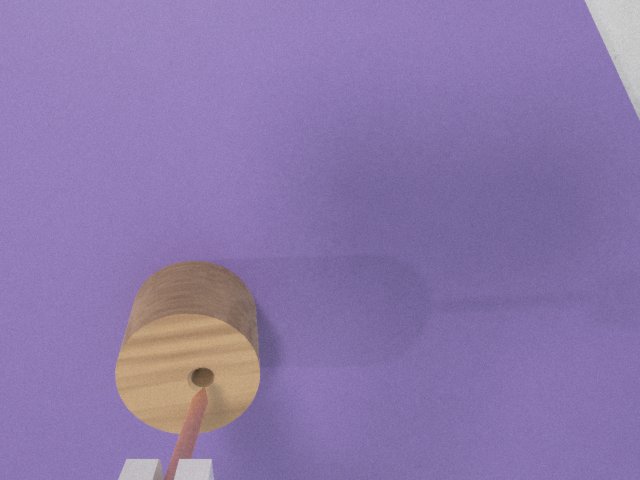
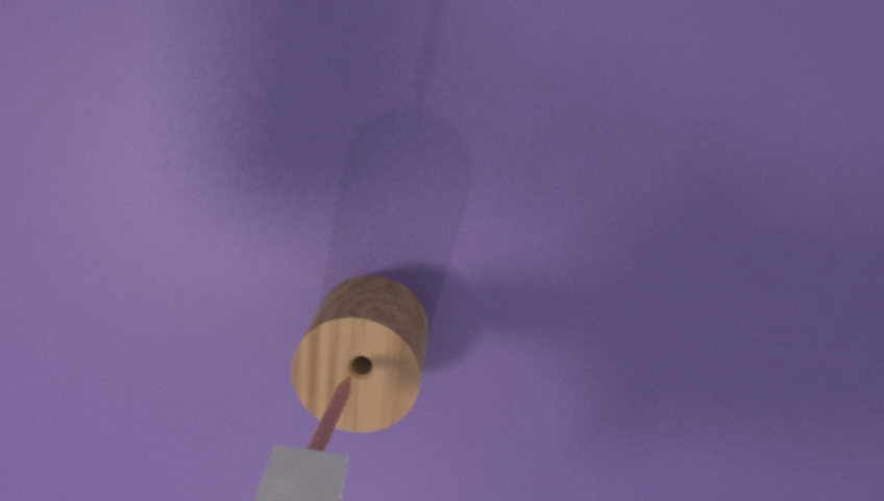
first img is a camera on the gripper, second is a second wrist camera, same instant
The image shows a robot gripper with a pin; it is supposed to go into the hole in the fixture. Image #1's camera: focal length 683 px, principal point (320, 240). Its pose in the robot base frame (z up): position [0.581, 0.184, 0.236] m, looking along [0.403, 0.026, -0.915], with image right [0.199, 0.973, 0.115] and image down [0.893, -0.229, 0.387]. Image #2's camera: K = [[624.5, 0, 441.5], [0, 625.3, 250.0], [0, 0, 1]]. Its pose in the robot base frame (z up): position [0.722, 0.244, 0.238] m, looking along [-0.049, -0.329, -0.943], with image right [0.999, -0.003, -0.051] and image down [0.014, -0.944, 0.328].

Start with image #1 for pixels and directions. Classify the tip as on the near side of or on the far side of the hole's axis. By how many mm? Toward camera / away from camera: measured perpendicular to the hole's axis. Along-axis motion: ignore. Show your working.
Image #1: tip at (204, 388), hole at (202, 379)
Image #2: tip at (349, 376), hole at (361, 367)
Let g be the gap along the axis, d the offset away from image #1's camera, and s the offset to the right in image #1
s ≈ 0.5 mm
In image #1 it looks 2.3 mm out along the axis: 0.56 g + 0.83 d = 2.3
In image #2 it looks -2.4 mm across the axis (right is positive): 1.0 d - 0.01 s = -2.4
Solving: g = 7.7 mm, d = -2.4 mm
Final answer: 2.4 mm to the near side
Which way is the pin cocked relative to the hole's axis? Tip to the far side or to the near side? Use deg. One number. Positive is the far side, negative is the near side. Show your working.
If it were straight, the pin would be seen about 35° from end-on
It's seen about 32° from end-on
Its back end leans 35 - 32 = 3° to the near side, so its tip points to the far side
Final answer: 3
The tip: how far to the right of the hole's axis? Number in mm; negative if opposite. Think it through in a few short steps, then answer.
Tip at (204, 388), hole at (202, 379)
Gap along the axis ≈ 7.6 mm
Pushed straight in, it lands at (205, 372)
Its miss has a component of 1.9 px right
Scale that way ≈ 3.55 px/mm
Offset = 1.9 / 3.55 = 0.5 mm
Final answer: 0.5
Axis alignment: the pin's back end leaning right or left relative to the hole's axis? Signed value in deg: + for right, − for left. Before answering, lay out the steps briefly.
Tip at (204, 388)
30 mm back along its center line: (182, 456)
If it were straight, that would be at (198, 463)
The difference has a component of 17.3 px left
At about 4.35 px/mm, that's 17.3 / 4.35 = 4.0 mm
Its back end leans asin(4.0 / 30) = 8° that way, so its tip points right
Final answer: -8
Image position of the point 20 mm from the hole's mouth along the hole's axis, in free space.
(199, 424)
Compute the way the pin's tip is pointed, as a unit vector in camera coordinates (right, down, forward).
[0.01, -0.32, 0.95]
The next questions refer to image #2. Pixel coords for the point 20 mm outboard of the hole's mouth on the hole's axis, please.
(349, 403)
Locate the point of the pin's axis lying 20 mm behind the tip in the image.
(329, 421)
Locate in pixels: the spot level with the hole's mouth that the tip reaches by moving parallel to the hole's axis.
(354, 363)
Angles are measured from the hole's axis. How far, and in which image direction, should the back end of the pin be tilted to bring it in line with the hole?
3° to the right
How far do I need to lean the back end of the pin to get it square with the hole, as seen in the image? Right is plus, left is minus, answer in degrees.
3°
